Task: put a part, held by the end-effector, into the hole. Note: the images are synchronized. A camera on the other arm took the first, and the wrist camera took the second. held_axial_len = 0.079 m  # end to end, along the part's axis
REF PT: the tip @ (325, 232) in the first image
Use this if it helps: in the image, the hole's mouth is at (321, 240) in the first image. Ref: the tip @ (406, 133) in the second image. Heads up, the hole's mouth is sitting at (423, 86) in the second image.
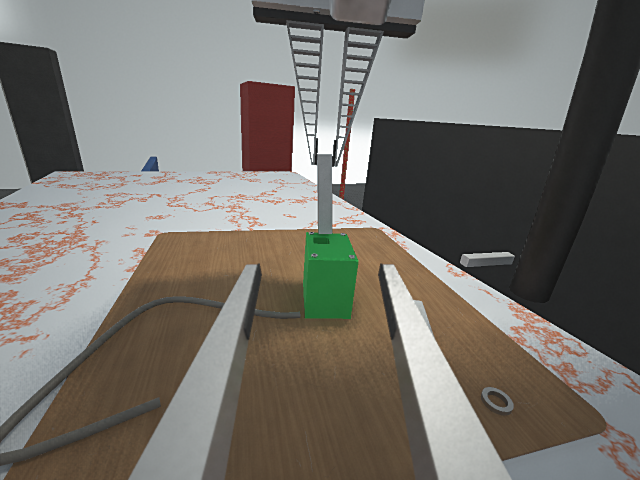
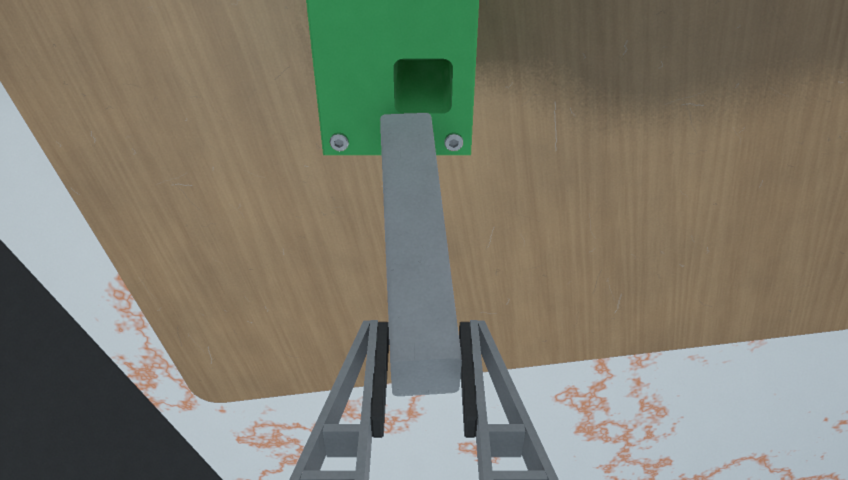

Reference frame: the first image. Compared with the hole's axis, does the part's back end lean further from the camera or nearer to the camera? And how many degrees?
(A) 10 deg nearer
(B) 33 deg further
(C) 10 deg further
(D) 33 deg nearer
C
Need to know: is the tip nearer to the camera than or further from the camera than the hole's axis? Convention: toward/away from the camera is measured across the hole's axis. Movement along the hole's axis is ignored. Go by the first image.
Further
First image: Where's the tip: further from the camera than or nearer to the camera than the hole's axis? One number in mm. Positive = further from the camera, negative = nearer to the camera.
13.2
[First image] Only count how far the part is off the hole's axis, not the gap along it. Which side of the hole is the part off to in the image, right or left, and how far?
Right, 3.4 mm
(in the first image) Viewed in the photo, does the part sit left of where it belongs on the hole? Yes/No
No
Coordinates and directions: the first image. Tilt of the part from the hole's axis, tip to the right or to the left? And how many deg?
5 deg right
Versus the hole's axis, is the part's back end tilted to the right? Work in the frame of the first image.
No
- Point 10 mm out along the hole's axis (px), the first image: (321, 231)
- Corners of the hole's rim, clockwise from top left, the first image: (312, 237), (328, 237), (330, 244), (313, 243)
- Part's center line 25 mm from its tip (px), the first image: (324, 208)
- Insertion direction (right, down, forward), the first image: [-0.07, 0.92, 0.39]
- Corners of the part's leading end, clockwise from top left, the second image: (379, 114), (431, 112), (430, 152), (382, 154)
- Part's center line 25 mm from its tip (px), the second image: (411, 194)
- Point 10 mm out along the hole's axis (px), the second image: (423, 102)
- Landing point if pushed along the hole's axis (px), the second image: (406, 127)
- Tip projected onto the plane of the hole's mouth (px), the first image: (324, 236)
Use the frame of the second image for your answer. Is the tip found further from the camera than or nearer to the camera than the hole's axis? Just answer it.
Further
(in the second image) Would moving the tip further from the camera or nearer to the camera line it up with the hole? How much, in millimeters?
12.8 mm nearer
